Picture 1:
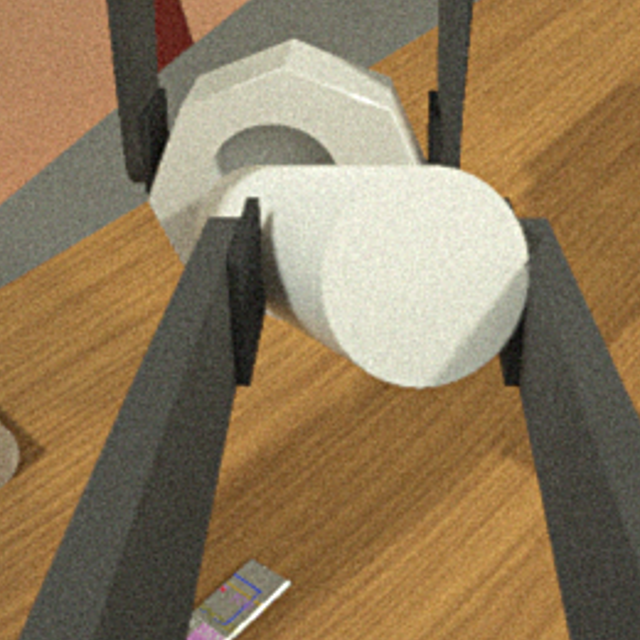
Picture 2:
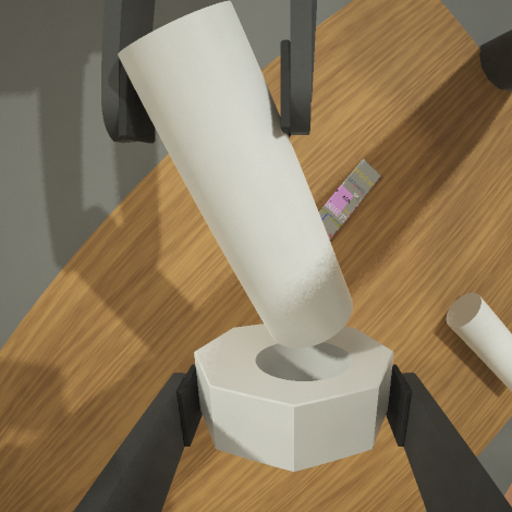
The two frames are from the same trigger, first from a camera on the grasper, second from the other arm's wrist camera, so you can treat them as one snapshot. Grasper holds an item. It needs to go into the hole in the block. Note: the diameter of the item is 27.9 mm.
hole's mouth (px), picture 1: (274, 185)
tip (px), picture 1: (259, 229)
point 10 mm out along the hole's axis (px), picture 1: (269, 205)
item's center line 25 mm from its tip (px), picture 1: (290, 238)
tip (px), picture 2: (310, 313)
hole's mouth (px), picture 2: (303, 358)
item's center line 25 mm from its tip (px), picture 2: (280, 251)
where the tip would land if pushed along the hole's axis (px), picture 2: (309, 353)
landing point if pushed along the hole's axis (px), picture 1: (266, 201)

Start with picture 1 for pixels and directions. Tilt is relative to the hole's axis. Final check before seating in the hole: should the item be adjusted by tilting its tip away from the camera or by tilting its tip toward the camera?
It should be adjusted by tilting its tip 28° toward the camera.

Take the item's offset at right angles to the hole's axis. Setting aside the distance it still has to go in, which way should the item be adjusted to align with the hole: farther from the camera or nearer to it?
Nearer

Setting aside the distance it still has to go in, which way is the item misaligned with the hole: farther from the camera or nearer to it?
Farther

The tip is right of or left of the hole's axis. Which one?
left

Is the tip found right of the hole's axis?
no
